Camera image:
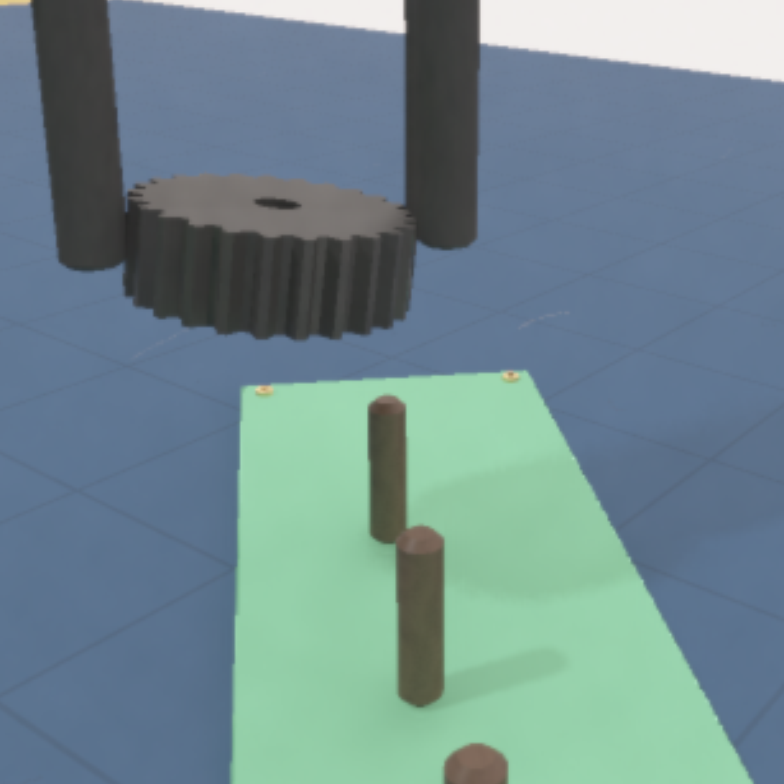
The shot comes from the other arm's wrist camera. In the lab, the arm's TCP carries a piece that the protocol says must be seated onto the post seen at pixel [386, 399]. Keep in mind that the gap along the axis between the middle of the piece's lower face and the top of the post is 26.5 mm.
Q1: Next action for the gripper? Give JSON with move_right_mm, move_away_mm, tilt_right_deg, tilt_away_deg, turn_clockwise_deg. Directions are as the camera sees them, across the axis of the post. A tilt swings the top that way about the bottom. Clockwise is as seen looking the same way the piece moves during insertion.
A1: {"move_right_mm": 19.0, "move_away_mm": 17.8, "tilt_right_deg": -7, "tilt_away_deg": -2, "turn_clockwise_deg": 0}
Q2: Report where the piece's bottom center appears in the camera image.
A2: [269, 295]
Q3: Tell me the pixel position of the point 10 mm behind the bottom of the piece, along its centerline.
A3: [274, 234]
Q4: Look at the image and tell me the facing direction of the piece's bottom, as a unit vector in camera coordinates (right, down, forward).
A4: [-0.14, 0.95, 0.27]
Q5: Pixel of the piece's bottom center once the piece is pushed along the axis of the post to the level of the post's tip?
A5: [276, 447]
